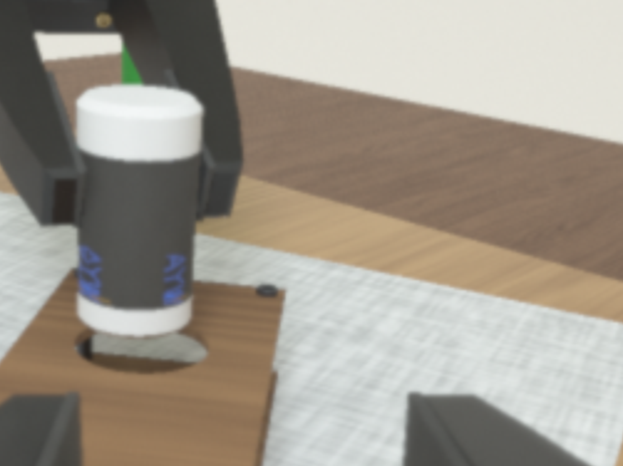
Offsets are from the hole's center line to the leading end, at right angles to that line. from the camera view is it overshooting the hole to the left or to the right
to the left

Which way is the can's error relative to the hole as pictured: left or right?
Left
